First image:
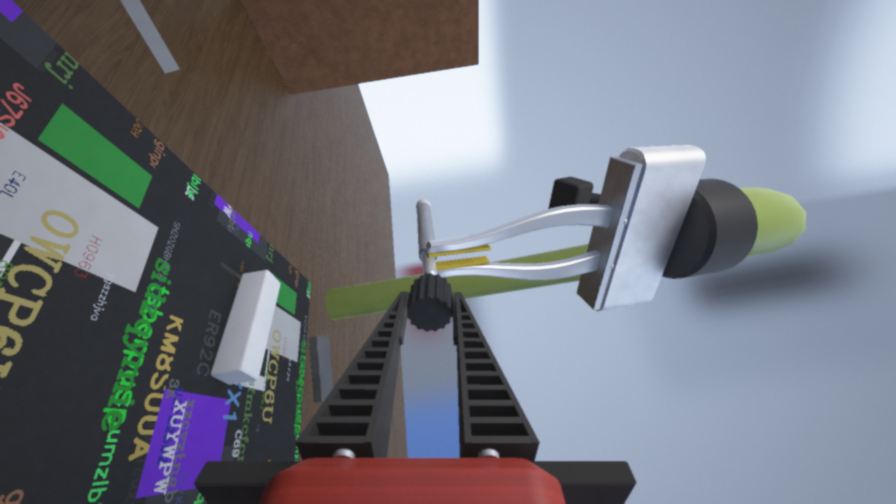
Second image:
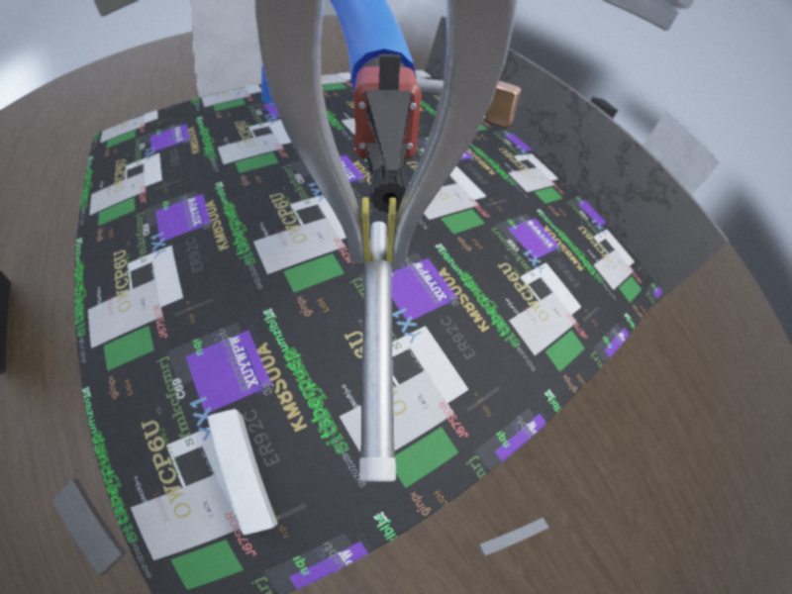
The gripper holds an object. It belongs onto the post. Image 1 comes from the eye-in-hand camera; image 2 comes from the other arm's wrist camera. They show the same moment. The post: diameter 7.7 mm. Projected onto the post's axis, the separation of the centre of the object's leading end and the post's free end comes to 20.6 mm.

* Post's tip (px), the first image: [430, 277]
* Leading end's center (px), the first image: [431, 290]
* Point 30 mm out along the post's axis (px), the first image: [433, 311]
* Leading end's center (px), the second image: [390, 198]
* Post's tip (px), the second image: [378, 225]
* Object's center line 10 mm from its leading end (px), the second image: [389, 187]
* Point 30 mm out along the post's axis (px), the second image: [379, 185]
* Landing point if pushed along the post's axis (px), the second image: [390, 226]
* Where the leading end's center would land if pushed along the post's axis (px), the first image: [429, 268]

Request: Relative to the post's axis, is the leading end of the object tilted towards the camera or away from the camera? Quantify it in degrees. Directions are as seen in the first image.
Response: 1° towards

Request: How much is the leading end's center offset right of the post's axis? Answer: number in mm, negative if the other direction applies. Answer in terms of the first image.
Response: 0

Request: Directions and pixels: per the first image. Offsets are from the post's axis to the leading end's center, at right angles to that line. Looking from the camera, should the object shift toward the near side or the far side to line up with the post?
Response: Far side

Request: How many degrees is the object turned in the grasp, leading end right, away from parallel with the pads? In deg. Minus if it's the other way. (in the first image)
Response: 0

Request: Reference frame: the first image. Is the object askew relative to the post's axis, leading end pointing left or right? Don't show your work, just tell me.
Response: Right

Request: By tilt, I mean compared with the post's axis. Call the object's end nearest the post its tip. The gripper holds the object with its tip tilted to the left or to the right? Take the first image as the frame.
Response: The tip is tilted to the right.

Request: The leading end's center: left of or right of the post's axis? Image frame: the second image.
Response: Right

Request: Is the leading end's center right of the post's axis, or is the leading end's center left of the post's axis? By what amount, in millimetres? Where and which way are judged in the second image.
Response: 6 mm right
